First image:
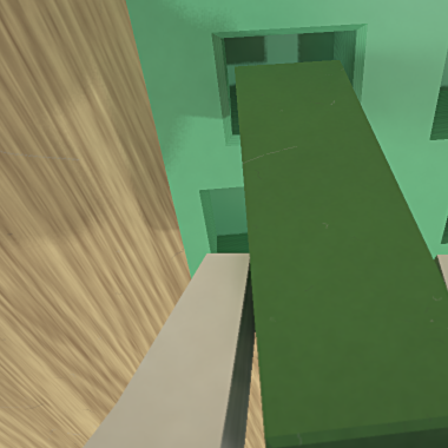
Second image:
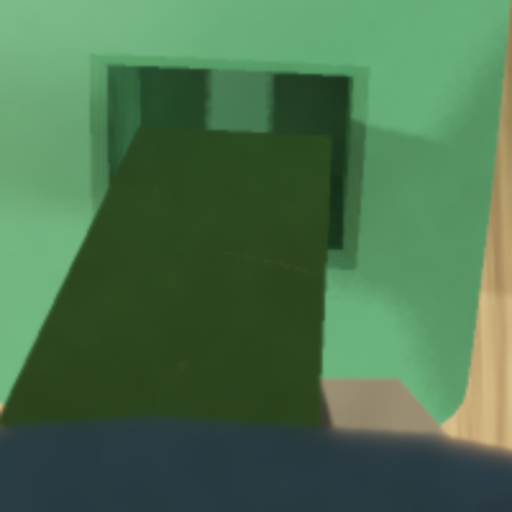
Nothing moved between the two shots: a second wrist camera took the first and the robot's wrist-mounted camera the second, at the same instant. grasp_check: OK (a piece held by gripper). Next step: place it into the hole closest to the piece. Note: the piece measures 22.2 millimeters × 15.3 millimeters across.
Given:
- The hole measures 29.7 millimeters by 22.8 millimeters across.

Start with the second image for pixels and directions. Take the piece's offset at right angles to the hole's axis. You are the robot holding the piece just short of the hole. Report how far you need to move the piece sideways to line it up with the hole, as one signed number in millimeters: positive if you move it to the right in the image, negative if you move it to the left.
-2 mm
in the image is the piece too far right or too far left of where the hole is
too far right
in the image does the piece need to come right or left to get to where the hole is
left
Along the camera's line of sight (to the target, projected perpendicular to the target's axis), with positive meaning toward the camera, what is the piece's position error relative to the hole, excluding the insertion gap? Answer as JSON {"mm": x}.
{"mm": -1}
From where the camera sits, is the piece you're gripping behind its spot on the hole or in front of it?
Behind
